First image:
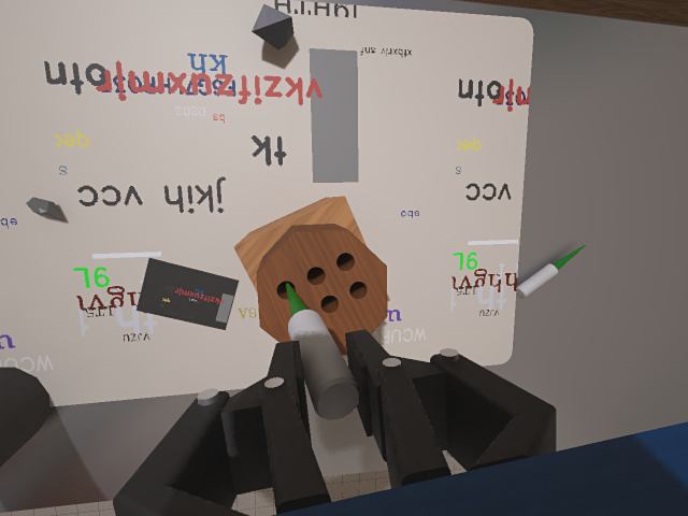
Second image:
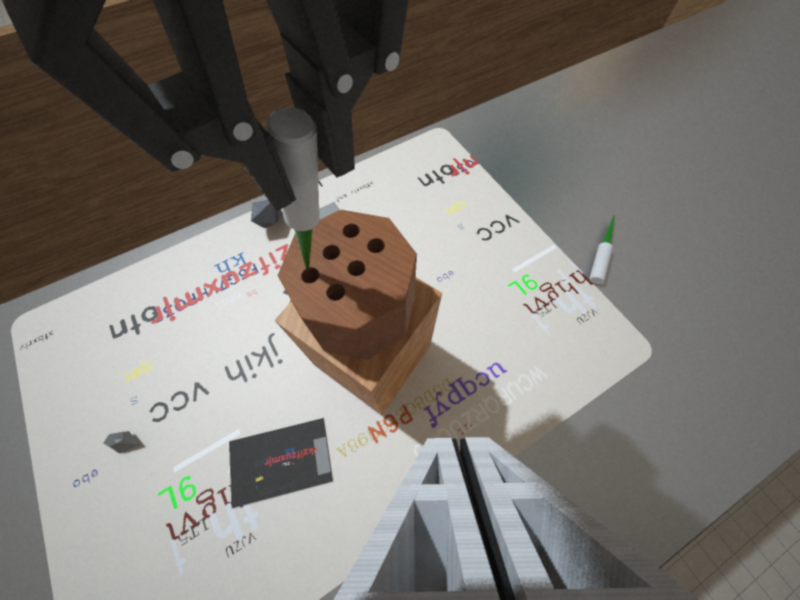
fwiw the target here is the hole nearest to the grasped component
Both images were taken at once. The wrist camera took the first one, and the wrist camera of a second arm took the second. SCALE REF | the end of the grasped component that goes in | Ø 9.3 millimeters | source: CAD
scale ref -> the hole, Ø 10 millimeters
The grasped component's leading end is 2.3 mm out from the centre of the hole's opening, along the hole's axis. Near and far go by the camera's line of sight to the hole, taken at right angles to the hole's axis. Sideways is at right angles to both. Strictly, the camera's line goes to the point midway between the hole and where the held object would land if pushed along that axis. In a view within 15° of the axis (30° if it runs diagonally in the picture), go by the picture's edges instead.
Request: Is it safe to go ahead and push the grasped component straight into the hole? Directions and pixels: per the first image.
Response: Not yet. Tilt the grasped component's rear end 8° to the left and 8° toward the top of the picture, pivoting on its leading end. Shift the grasped component 0.7 mm to the left and 3.5 mm toward the bottom of the picture. Then push it straight in.
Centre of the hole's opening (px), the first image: (286, 290)
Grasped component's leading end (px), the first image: (287, 284)
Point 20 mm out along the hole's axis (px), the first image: (286, 300)
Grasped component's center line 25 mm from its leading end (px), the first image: (295, 304)
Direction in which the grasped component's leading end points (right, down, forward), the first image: [-0.30, -0.29, 0.91]
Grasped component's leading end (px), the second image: (307, 267)
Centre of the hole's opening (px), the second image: (310, 275)
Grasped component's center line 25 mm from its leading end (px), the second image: (304, 243)
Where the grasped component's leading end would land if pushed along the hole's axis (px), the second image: (308, 269)
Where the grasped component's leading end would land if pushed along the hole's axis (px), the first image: (287, 283)
